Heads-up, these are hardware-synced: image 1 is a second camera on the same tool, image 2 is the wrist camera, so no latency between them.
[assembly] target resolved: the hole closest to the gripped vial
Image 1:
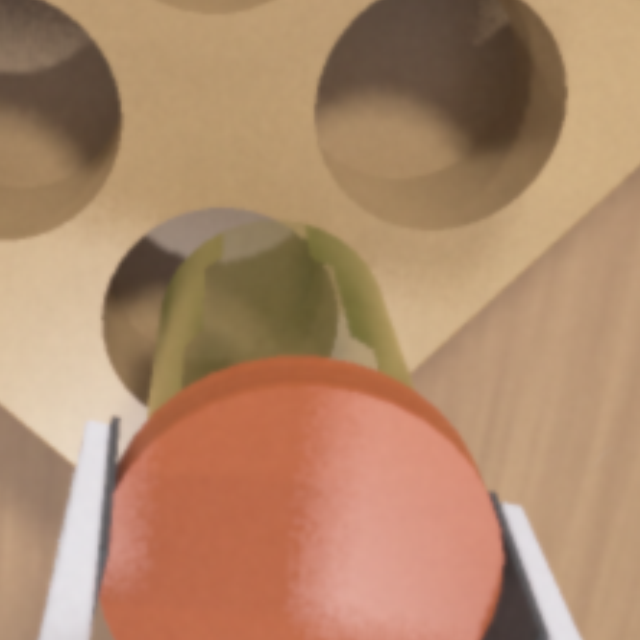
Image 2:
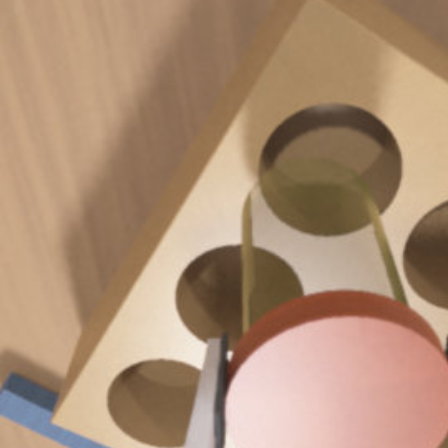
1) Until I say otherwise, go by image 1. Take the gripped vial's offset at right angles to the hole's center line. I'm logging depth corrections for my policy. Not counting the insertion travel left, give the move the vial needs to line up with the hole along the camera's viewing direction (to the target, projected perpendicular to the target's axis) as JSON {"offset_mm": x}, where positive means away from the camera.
{"offset_mm": 3}

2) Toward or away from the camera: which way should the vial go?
Away from the camera

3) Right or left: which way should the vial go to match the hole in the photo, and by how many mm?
Left, 7 mm

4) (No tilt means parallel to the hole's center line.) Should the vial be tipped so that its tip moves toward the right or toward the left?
Its tip should move toward the left.

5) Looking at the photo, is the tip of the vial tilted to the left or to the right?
To the right.

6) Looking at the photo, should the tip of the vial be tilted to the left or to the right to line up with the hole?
To the left.
